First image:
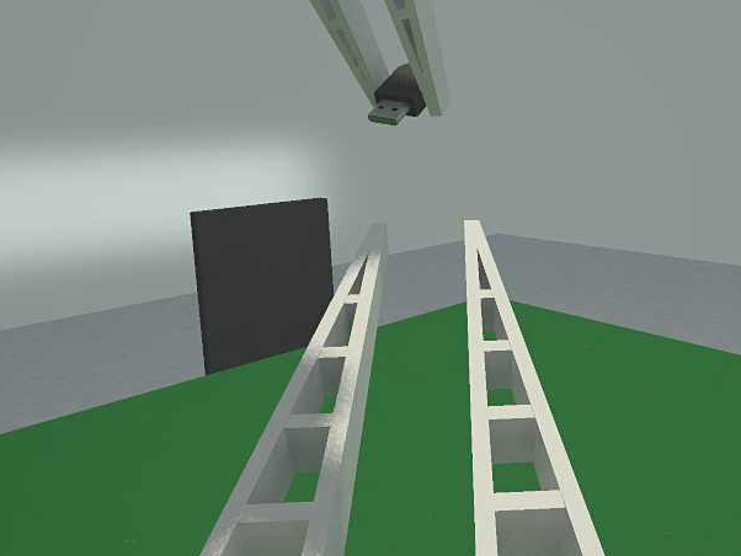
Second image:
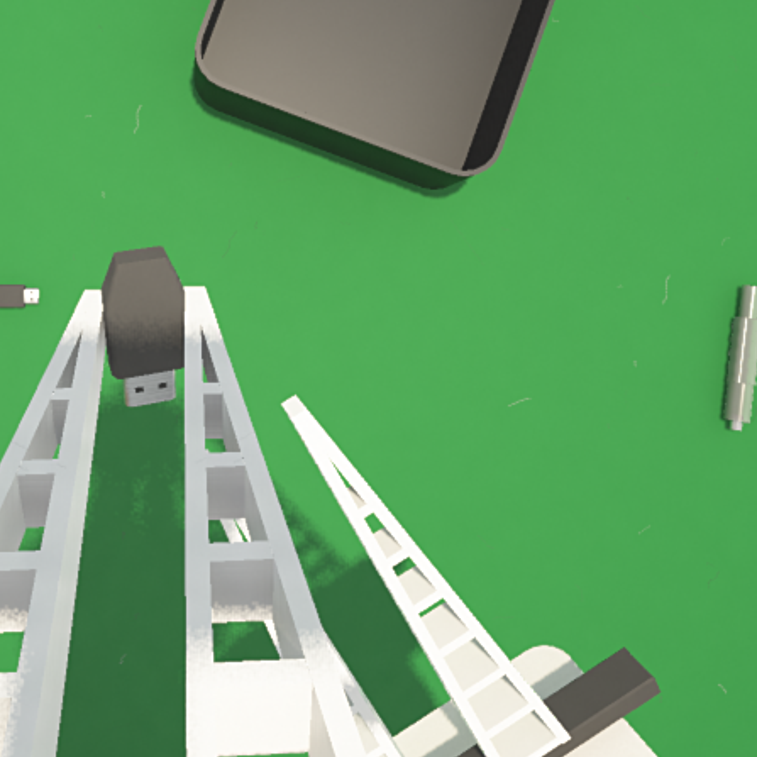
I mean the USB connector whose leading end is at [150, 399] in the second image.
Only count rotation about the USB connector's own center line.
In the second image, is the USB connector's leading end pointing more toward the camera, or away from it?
away
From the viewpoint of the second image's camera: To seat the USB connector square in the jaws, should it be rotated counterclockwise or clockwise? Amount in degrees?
clockwise, 13°
